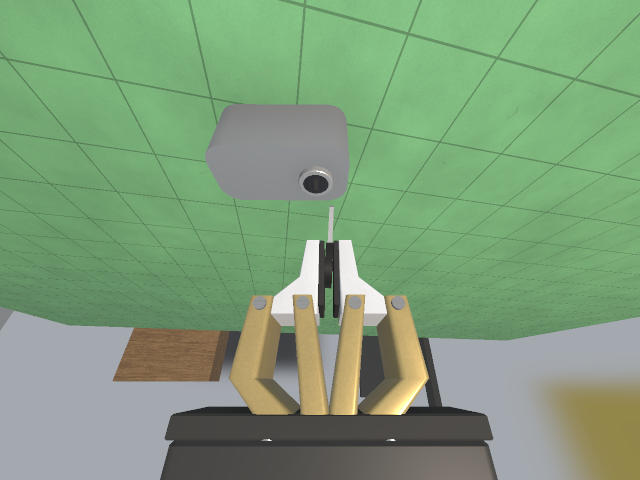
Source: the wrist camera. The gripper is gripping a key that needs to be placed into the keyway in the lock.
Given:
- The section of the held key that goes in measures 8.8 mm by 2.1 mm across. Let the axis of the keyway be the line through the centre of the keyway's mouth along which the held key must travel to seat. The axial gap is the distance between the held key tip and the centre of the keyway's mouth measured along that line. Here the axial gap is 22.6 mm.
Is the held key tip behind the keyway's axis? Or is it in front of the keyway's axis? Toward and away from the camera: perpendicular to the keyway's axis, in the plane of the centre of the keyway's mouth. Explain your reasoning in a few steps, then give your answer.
Leading end at [331, 207], keyway at [315, 184]
Gap along the axis ≈ 22.6 mm
Pushed straight in, it lands at [331, 175]
Its miss has a component of 9.3 px toward the viewer
Scale that way ≈ 1.31 px/mm
Offset = 9.3 / 1.31 = 7.1 mm
Final answer: in front
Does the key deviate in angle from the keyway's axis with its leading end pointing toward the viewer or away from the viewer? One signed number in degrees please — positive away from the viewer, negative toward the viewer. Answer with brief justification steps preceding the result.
If it were straight, the key would be seen about 50° from end-on
It's seen about 54° from end-on
Its back end leans 54 - 50 = 4° away from the viewer, so its leading end points toward the viewer
Final answer: -4
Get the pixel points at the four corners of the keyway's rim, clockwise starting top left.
[313, 178], [317, 178], [318, 190], [314, 190]
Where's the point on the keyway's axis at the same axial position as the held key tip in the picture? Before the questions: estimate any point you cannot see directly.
[314, 215]
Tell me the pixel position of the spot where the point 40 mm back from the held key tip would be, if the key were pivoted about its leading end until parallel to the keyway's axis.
[332, 281]
